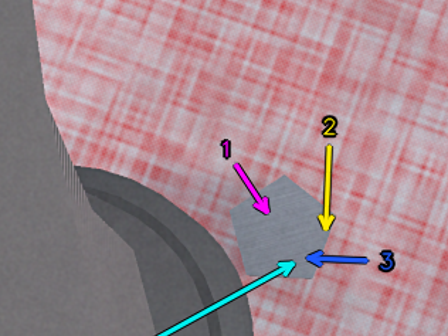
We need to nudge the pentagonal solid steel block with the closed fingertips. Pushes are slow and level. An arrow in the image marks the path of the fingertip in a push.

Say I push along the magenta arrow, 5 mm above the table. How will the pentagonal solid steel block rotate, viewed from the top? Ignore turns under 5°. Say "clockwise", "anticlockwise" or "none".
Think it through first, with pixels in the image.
The push goes from [236, 165] to [266, 211].
In the image, it goes mostly down.
The center of mass is at [282, 233].
The push's line passes through the center of mass.
Pushing down, through the center of mass, slides it with almost no turn.
Answer: none
